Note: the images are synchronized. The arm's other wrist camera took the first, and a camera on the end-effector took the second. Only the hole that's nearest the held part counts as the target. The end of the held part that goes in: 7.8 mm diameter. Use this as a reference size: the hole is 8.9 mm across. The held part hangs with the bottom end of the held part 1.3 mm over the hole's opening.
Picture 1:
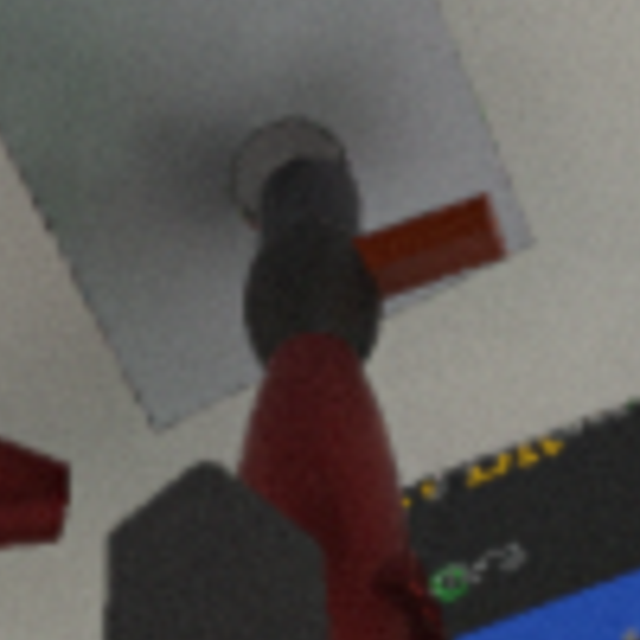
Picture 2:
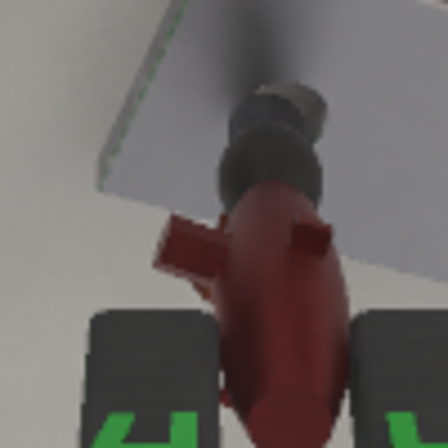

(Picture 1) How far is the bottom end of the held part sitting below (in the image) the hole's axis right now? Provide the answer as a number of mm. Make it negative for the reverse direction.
+1.1
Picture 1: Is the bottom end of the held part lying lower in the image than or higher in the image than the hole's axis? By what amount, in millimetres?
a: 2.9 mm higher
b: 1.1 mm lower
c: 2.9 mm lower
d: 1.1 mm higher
b
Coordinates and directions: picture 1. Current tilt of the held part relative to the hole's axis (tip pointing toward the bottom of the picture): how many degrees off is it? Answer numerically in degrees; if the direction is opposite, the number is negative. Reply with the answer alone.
-14
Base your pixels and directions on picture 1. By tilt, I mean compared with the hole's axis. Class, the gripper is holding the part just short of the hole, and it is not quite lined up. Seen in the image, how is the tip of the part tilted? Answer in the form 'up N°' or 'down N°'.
up 14°
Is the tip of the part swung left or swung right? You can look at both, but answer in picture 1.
It's swung right.
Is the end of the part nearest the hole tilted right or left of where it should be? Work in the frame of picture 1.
right
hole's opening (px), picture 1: (289, 179)
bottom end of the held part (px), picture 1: (309, 197)
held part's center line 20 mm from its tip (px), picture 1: (313, 354)
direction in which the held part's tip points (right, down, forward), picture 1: [0.03, -0.69, 0.72]
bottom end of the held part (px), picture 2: (265, 127)
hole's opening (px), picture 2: (282, 118)
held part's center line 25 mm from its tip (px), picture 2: (273, 226)
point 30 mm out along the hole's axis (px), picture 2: (303, 323)
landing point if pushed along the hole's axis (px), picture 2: (265, 120)
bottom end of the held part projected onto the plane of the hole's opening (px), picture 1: (306, 192)
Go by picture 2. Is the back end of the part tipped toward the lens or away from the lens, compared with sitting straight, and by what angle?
Toward the lens, 18°
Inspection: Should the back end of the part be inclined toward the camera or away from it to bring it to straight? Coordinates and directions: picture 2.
The back end should be inclined 18° away from the camera.
